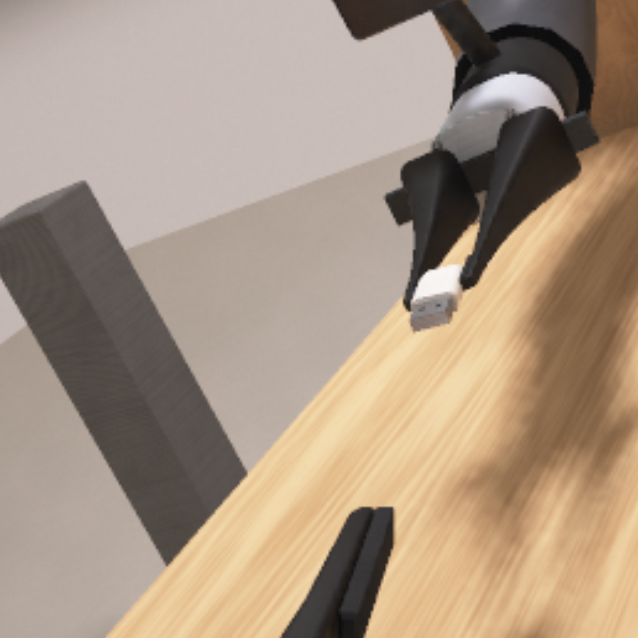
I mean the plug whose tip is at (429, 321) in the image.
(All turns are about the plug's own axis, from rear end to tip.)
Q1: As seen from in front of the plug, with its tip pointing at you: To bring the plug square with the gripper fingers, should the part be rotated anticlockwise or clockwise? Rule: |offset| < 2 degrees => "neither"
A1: anticlockwise
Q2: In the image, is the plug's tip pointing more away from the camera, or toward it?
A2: toward
